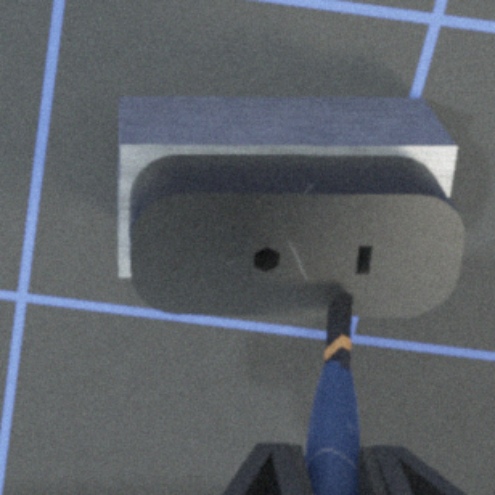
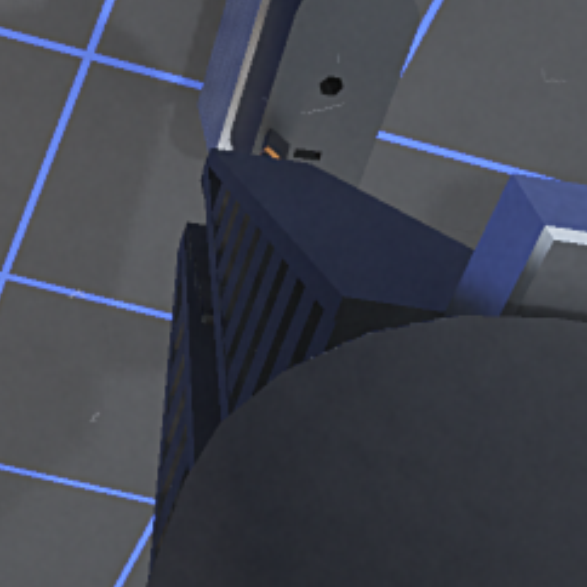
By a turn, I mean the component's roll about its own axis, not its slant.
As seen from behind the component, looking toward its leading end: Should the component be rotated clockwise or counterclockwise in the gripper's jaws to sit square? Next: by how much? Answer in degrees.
25.2° counterclockwise
